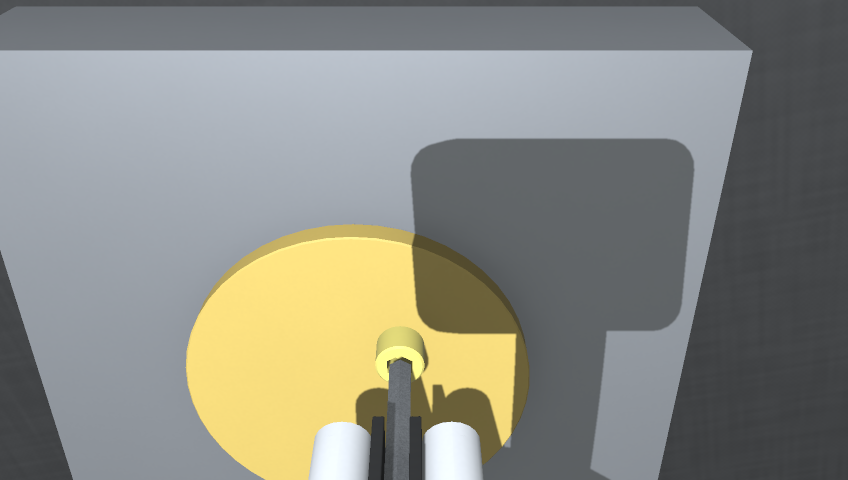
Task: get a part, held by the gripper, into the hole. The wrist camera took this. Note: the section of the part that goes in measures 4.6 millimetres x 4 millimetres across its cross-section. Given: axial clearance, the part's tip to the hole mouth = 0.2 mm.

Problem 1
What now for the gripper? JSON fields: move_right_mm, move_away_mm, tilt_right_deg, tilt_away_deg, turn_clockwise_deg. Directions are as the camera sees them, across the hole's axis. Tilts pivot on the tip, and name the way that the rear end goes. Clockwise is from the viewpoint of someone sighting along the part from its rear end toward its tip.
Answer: {"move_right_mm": -0.1, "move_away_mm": -0.2, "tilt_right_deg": 0, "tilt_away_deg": 0, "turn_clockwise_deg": 0}
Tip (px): [400, 368]
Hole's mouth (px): [399, 366]
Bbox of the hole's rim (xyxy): [387, 356, 412, 377]
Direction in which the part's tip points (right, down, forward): [0.00, -0.52, 0.86]
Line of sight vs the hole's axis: 39 degrees
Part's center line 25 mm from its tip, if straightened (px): [397, 468]
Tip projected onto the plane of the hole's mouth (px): [400, 367]
